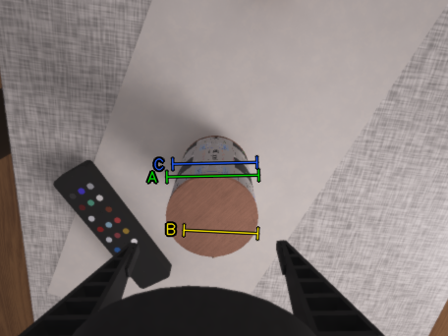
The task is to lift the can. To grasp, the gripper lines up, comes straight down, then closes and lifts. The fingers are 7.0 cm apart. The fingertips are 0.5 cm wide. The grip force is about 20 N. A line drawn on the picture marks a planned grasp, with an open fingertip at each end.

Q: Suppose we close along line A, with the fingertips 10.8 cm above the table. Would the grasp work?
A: No.
